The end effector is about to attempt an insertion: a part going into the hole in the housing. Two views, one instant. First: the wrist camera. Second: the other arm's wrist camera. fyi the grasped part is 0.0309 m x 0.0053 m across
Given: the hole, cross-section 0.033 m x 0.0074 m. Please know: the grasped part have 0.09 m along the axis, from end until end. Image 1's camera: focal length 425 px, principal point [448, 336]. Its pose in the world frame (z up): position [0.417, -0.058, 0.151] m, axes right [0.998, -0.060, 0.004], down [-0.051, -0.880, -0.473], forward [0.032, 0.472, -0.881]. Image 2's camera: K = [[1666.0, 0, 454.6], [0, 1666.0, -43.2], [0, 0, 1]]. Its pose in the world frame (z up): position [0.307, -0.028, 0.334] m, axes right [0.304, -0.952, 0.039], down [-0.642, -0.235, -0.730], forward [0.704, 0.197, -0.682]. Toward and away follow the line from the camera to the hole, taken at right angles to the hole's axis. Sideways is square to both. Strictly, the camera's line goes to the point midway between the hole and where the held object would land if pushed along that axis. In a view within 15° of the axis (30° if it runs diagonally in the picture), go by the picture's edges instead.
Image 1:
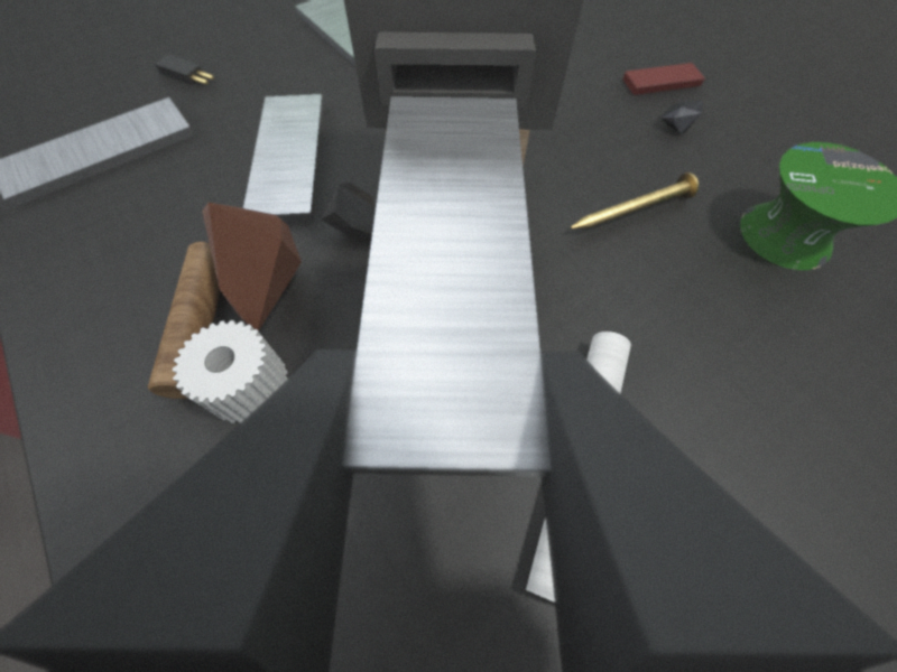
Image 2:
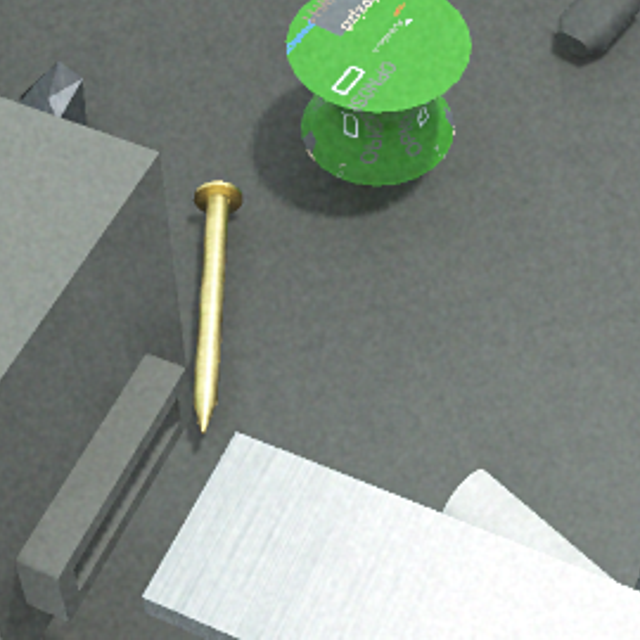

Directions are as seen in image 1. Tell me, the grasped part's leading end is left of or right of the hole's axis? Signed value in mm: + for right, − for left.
0
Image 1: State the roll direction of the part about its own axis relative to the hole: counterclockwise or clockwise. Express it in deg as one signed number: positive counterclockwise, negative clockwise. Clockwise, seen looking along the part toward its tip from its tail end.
0.0
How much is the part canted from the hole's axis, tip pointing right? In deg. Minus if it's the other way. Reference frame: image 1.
0.3
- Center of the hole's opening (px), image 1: [454, 79]
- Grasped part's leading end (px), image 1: [453, 107]
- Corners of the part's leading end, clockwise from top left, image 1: [391, 96], [516, 98], [513, 117], [393, 116]
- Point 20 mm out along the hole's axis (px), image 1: [454, 128]
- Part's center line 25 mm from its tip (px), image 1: [452, 176]
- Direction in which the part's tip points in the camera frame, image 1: [0.02, -0.88, 0.47]
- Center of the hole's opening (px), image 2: [130, 490]
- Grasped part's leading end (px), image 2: [191, 518]
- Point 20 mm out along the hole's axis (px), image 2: [240, 536]
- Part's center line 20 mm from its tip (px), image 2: [303, 565]
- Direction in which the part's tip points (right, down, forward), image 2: [-0.93, -0.28, 0.25]
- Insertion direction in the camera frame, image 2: [-0.93, -0.28, 0.25]
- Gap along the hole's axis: 11 mm
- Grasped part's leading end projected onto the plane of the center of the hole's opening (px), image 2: [129, 493]
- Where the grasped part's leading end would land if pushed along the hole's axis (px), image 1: [453, 80]
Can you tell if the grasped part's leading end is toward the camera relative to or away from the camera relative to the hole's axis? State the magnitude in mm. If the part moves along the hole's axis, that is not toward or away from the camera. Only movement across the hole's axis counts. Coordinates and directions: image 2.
0 mm
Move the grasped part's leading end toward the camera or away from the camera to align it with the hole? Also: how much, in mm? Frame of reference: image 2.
0 mm
